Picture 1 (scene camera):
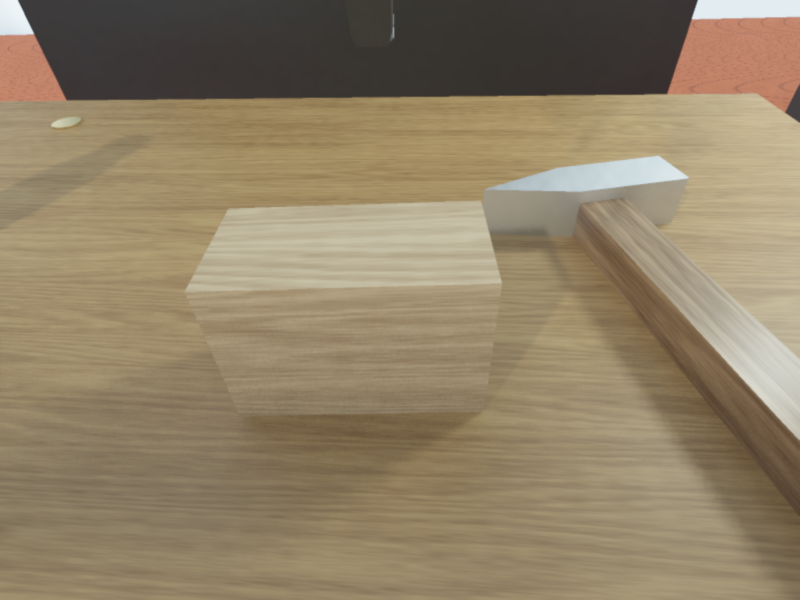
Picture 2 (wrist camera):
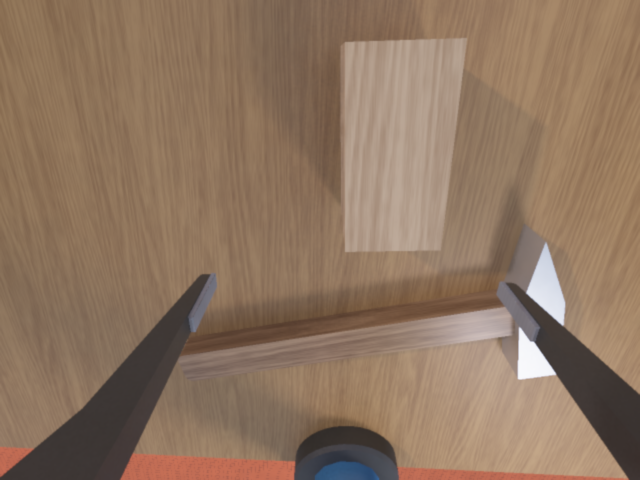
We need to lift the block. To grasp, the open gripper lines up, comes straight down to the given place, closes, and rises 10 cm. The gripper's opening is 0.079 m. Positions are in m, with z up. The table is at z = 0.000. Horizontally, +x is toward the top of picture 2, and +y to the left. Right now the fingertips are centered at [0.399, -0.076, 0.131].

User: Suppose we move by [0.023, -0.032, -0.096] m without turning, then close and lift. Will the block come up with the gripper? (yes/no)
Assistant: yes
